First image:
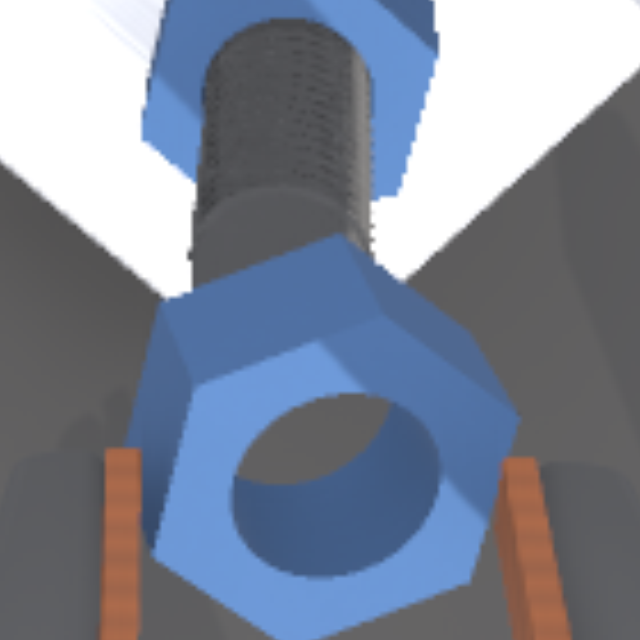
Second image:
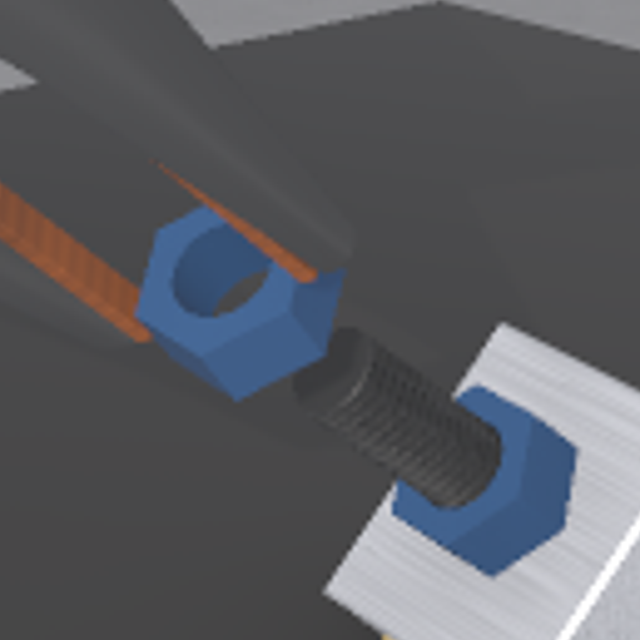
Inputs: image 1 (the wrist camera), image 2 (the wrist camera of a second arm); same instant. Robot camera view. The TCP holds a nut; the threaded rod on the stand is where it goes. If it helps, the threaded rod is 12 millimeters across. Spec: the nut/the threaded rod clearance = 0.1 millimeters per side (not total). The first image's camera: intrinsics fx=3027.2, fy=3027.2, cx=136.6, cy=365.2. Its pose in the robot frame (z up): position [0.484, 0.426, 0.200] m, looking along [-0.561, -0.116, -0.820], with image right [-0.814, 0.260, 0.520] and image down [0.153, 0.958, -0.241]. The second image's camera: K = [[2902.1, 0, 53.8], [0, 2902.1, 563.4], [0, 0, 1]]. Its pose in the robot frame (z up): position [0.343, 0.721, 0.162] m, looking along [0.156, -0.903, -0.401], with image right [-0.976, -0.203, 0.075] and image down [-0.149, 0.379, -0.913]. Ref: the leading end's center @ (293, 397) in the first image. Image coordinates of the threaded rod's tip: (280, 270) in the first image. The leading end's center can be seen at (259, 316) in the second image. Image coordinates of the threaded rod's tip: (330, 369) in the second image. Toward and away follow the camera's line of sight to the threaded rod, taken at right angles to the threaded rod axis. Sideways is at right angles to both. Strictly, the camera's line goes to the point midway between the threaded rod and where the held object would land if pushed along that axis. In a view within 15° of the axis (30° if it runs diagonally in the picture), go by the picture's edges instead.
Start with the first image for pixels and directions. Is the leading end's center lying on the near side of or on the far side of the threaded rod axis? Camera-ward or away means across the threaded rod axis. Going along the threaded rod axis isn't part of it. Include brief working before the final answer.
The first image: leading end at (293, 397), threaded rod at (280, 270)
The second image: leading end at (259, 316), threaded rod at (330, 369)
Let g be the gap along the axis, d the offset away from the first image's camera, and s the offset to the right in the first image
s ≈ 1.1 mm
In the first image it looks 7.5 mm out along the axis: 0.46 g + 0.89 d - 0.01 s = 7.5
In the second image it looks 10.0 mm out along the axis: 0.75 g - 0.48 d - 0.46 s = 10.0
Solving: g = 14.6 mm, d = 0.9 mm
=> Far side
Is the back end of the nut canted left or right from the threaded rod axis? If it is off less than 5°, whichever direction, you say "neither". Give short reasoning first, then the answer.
Leading end at (293, 397)
10 mm back along its center line: (335, 485)
If it were straight, that would be at (291, 485)
The difference has a component of 44.3 px right
At about 17.77 px/mm, that's 44.3 / 17.77 = 2.5 mm
Its back end leans asin(2.5 / 10) = 14° that way, so its leading end points left
=> Right
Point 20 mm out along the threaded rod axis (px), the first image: (273, 431)
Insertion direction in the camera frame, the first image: [0.06, -0.49, 0.87]
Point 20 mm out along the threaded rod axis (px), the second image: (221, 292)
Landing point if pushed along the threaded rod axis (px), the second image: (337, 372)
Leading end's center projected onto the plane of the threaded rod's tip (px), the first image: (297, 282)
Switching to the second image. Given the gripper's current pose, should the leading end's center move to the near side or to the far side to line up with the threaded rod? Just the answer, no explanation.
Far side
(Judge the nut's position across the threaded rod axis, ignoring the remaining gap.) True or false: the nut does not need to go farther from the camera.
False
